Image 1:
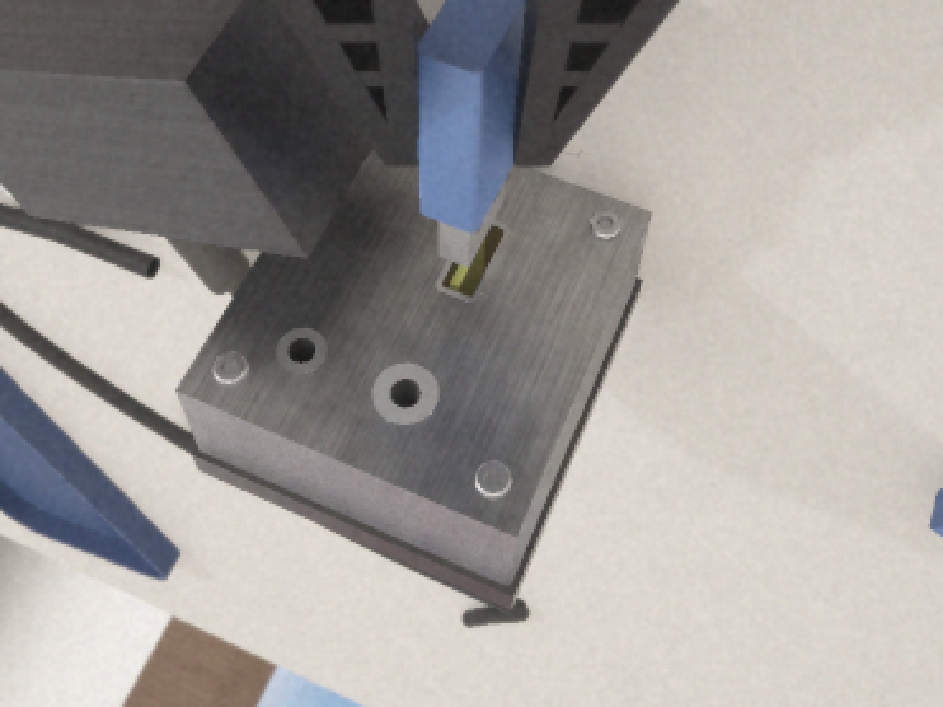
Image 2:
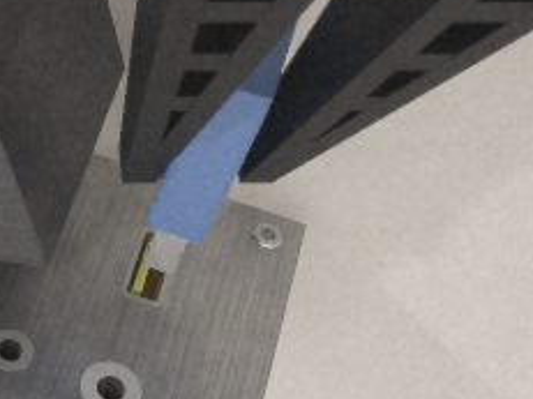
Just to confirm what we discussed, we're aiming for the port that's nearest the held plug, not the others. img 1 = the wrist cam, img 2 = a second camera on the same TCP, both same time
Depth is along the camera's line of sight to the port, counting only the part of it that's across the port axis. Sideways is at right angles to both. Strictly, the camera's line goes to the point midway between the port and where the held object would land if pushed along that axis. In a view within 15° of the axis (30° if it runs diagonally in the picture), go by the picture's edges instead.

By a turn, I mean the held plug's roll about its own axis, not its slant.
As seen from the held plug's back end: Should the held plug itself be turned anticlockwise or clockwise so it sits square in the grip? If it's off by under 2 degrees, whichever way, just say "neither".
Anticlockwise
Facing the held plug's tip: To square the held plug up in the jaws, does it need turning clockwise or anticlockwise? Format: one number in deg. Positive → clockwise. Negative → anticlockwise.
25
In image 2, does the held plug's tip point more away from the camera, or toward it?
Away
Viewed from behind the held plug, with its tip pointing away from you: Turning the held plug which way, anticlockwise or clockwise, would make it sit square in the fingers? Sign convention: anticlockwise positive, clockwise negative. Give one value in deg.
25
